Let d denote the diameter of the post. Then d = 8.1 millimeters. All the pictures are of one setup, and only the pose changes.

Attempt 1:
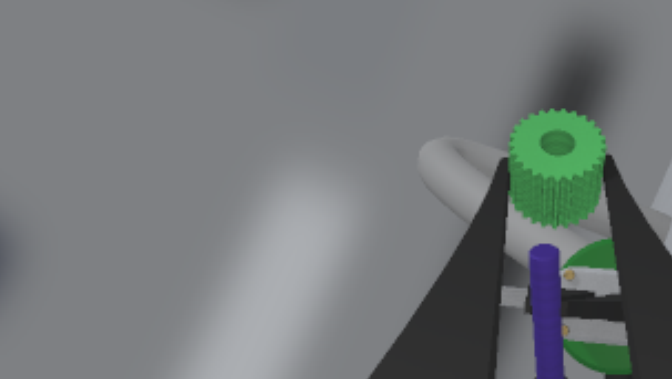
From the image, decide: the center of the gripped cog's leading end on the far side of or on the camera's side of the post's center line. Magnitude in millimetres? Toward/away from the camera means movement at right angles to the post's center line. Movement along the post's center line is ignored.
2.1 mm to the far side

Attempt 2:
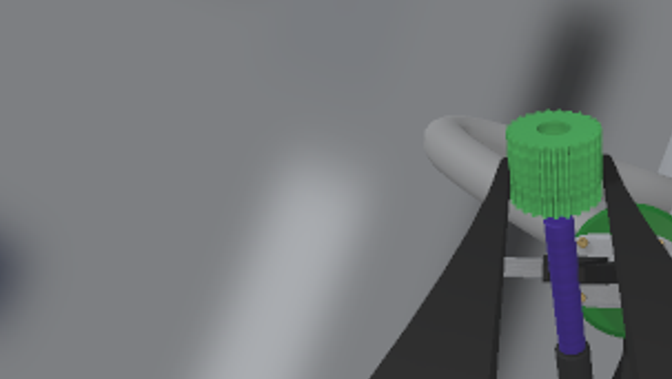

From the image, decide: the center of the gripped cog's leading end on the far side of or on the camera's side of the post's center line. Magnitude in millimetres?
8.3 mm to the camera's side

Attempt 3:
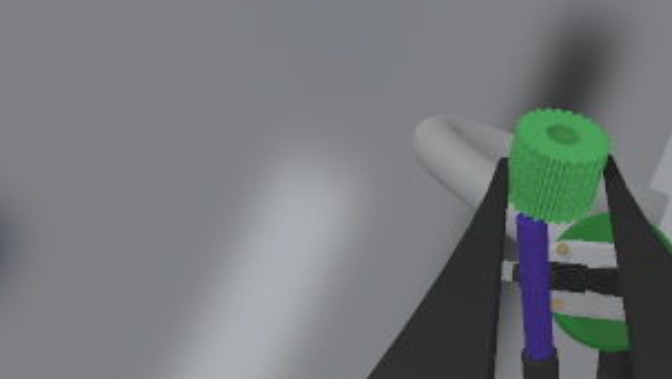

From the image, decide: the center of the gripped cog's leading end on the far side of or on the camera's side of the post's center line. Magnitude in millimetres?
0.8 mm to the camera's side
